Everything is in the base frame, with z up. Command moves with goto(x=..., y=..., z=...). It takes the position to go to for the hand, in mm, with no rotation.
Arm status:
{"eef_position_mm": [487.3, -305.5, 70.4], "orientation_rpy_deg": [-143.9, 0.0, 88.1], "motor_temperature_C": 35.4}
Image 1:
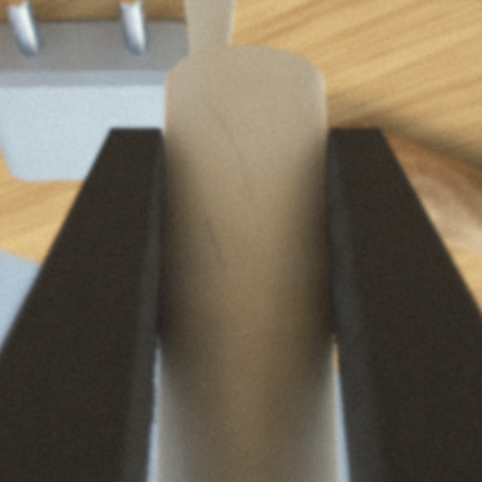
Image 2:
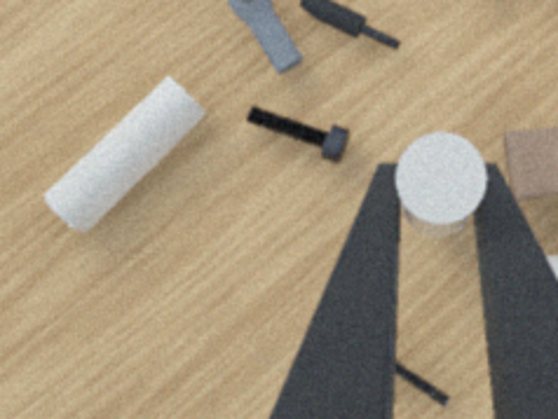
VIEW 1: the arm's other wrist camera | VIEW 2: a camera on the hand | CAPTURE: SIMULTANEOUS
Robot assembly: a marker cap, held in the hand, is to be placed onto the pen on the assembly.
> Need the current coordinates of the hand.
[487.3, -305.5, 70.4]
